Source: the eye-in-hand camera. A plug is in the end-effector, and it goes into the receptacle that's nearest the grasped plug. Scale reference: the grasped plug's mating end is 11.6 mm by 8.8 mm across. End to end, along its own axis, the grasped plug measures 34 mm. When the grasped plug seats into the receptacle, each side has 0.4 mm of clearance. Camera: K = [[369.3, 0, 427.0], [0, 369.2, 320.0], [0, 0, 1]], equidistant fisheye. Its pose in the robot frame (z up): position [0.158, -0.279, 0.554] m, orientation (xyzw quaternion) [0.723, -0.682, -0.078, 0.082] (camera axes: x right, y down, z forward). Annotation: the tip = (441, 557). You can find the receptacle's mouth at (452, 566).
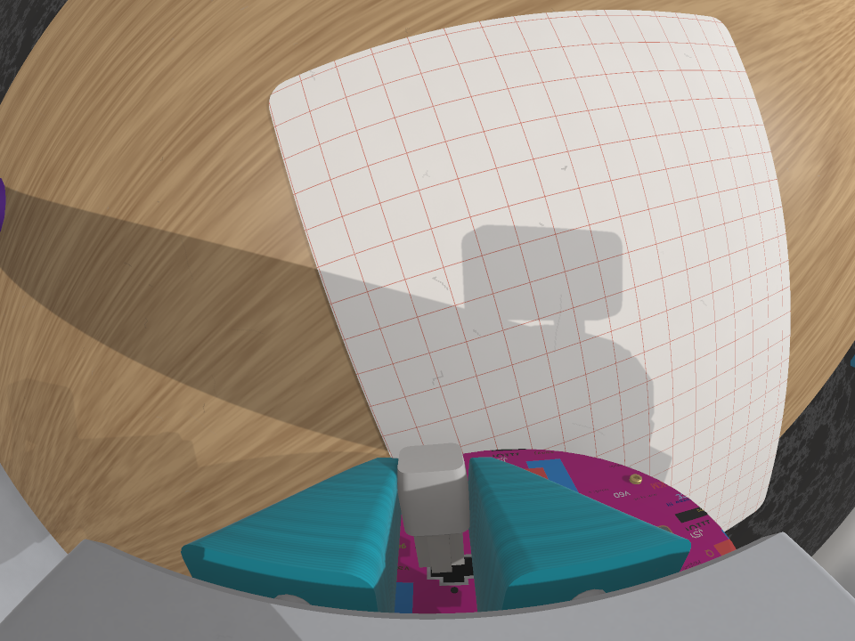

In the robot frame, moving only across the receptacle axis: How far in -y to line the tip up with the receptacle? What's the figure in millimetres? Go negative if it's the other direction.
+3.3
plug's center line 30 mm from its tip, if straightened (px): (444, 470)
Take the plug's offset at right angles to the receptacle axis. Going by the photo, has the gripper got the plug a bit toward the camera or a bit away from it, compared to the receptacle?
A bit toward the camera, 2.1 mm.
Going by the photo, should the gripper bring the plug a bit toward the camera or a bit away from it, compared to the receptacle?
A bit away from the camera, 2.1 mm.
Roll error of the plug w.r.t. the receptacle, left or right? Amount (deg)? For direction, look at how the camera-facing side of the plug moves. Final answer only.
0.0 deg
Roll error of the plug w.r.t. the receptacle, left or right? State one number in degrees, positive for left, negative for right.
0.0
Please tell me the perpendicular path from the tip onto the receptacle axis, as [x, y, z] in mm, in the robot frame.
[0.2, -3.3, -1.8]
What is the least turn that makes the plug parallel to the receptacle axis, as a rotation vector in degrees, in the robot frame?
[0, 0, -5]
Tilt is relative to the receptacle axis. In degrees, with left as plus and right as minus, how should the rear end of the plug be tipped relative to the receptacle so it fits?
-5.2°
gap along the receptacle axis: 6.5 mm
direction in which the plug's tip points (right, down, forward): [0.09, 0.97, 0.23]
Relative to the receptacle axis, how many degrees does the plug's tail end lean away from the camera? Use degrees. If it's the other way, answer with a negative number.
-0.9
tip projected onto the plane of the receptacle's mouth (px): (441, 571)
